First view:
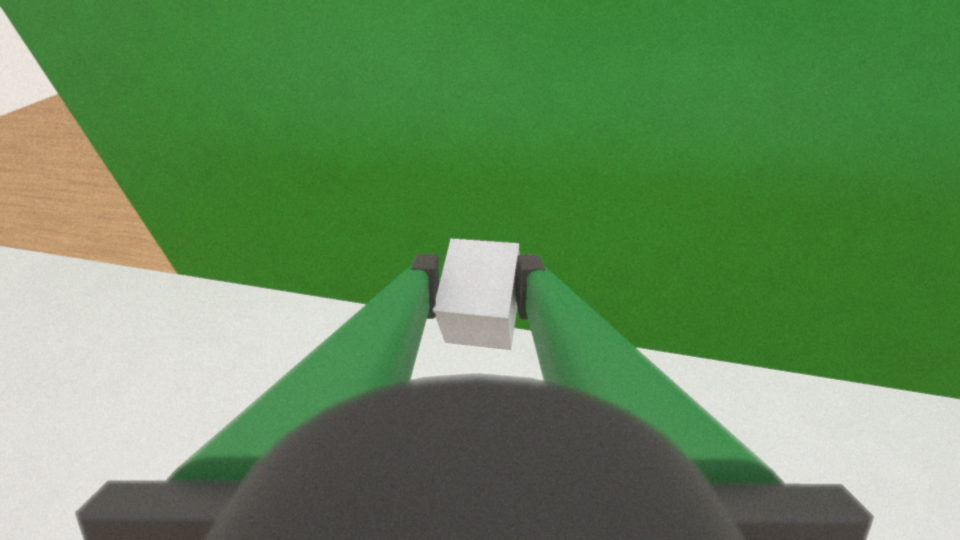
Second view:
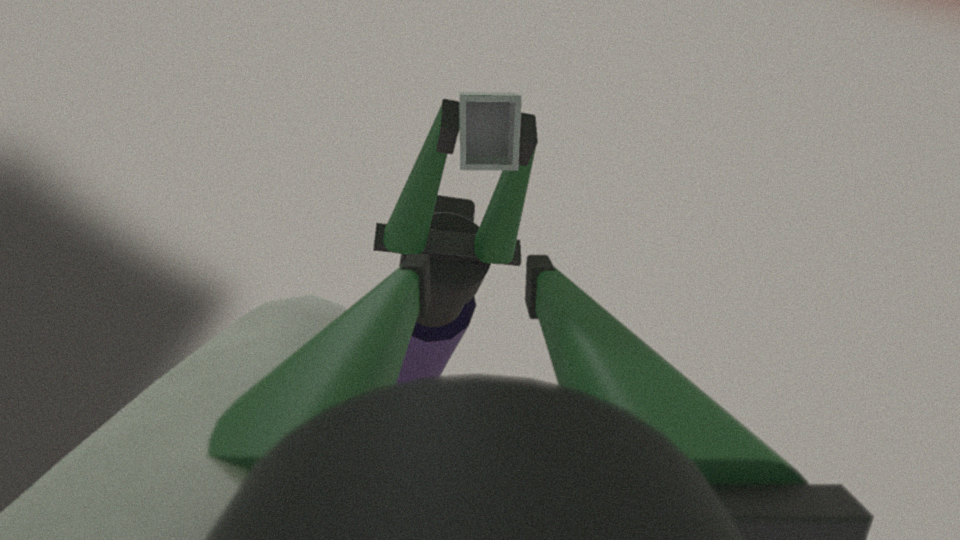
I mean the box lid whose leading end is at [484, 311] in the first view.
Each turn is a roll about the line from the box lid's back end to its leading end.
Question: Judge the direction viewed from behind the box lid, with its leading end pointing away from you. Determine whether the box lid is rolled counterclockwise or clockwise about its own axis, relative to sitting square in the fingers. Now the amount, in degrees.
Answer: clockwise, 9 deg
